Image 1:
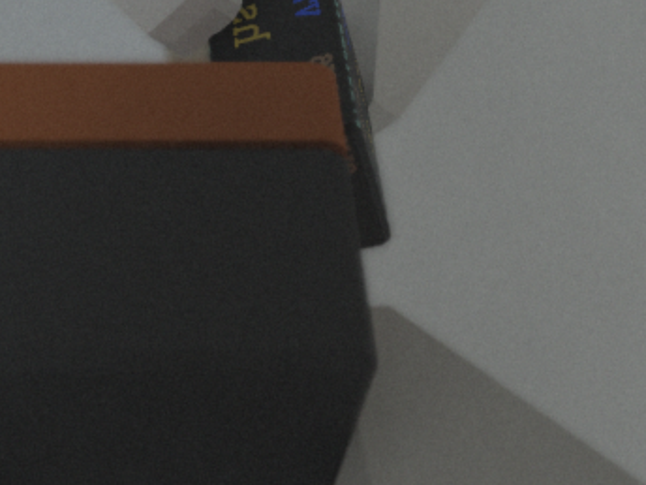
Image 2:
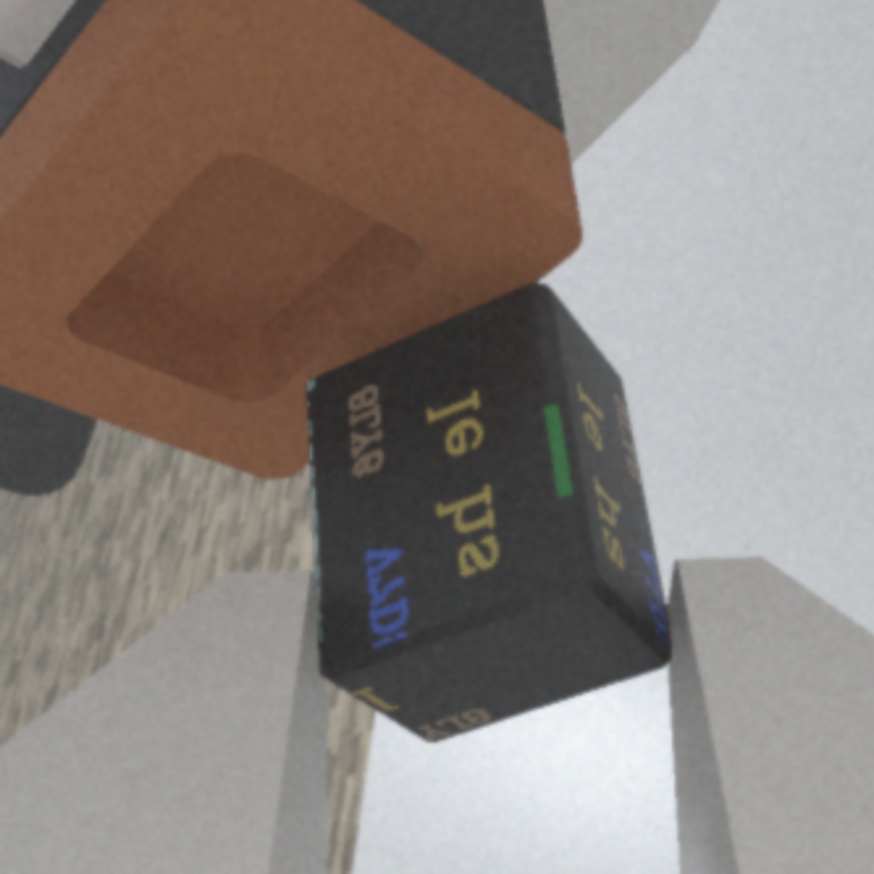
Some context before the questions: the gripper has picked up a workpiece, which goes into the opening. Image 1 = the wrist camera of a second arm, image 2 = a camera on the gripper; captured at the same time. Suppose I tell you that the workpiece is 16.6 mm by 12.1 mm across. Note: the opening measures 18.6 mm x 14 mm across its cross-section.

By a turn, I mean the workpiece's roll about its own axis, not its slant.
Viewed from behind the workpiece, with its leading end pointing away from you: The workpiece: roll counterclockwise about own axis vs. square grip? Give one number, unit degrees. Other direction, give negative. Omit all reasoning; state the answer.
27
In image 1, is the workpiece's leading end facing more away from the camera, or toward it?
toward
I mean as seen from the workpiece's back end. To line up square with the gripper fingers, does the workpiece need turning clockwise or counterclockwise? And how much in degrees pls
27 degrees clockwise
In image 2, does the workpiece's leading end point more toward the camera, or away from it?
away
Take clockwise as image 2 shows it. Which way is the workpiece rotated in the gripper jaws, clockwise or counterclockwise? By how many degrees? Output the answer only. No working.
27 degrees counterclockwise
